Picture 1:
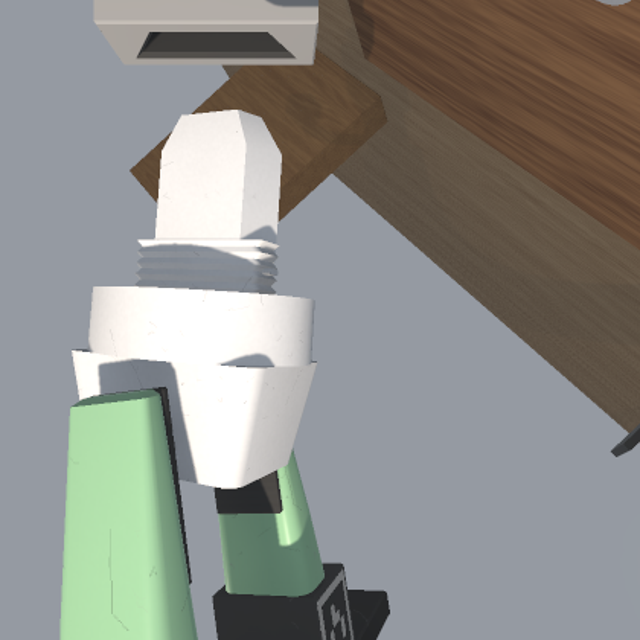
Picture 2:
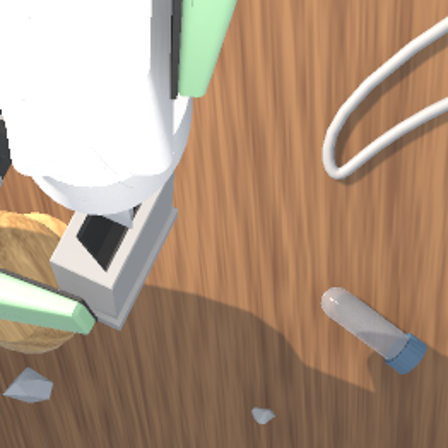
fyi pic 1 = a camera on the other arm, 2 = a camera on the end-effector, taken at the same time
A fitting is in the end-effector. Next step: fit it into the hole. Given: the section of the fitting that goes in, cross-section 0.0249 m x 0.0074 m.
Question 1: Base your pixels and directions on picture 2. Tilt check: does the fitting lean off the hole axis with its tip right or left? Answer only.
Right

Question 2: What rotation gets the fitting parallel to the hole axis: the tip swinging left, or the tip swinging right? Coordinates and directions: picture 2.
Left

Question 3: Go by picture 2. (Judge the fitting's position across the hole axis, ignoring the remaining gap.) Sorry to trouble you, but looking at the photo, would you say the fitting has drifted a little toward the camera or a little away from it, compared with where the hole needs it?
toward

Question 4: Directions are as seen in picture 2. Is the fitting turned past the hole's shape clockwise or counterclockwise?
counterclockwise

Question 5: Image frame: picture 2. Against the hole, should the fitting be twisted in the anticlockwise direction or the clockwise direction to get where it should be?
clockwise

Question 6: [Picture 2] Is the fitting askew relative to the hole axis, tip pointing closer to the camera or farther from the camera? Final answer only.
Farther

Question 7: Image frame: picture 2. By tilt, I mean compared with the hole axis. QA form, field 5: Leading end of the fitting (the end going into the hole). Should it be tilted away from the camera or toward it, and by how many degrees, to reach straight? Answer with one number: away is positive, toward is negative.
-1.7°
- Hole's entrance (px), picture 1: [212, 46]
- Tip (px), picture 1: [215, 117]
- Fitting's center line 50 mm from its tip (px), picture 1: [196, 386]
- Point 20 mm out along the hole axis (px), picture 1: [212, 154]
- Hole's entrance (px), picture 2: [112, 212]
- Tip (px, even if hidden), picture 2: [121, 192]
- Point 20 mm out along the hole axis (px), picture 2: [108, 171]
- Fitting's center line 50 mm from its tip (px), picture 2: [89, 51]
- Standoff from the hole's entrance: 12.3 mm
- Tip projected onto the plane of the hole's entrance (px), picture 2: [123, 215]
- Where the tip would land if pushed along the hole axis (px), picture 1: [216, 52]

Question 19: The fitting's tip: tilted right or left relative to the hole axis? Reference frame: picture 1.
Right
